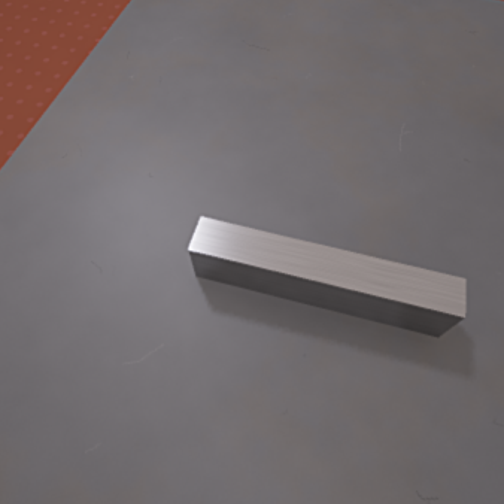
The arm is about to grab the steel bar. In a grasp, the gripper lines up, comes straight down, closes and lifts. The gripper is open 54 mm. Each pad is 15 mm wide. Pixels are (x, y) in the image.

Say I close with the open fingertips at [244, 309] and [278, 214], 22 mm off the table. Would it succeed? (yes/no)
yes
